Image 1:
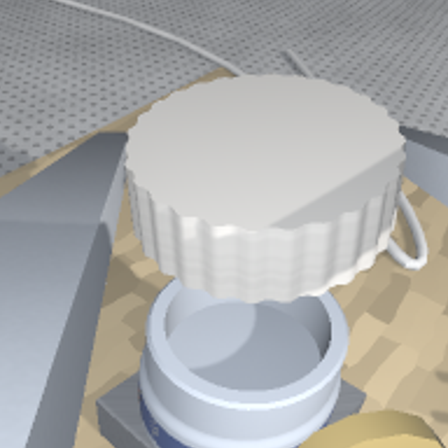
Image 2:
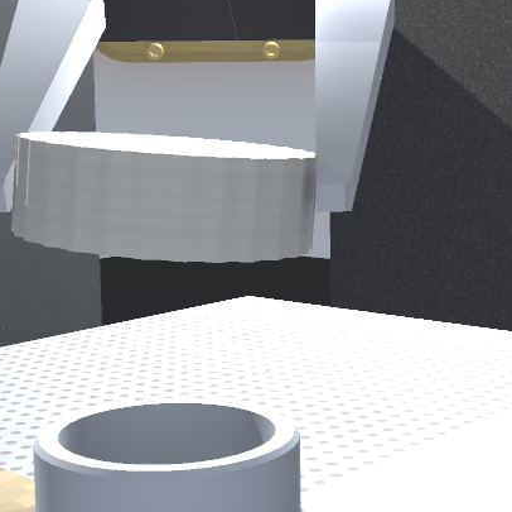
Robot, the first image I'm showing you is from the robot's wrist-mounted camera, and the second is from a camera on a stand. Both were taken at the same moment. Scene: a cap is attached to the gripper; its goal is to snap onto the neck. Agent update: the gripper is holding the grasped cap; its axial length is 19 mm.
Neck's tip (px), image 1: (248, 323)
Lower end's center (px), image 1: (264, 205)
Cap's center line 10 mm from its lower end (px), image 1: (264, 170)
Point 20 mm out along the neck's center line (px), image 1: (257, 272)
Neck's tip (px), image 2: (167, 431)
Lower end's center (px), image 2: (163, 237)
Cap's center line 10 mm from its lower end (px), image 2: (166, 188)
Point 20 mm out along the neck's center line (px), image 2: (164, 335)
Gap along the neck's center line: 40 mm
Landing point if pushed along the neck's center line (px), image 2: (168, 433)
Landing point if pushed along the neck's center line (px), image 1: (247, 319)

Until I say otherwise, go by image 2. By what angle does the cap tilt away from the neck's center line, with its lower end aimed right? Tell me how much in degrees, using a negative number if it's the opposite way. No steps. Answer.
-5.1

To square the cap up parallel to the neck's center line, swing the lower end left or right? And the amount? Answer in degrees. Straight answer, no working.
Right, 5.1°

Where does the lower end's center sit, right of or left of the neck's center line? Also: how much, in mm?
0 mm

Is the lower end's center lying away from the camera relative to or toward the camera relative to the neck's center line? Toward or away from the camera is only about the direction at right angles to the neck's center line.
Toward

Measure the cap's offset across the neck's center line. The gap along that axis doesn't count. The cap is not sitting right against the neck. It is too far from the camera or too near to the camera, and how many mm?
Too near to the camera, by 2 mm.

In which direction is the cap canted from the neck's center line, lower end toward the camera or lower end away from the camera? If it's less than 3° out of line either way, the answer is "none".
none

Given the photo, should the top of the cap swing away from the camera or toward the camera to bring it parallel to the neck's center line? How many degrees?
Away, 1.0°
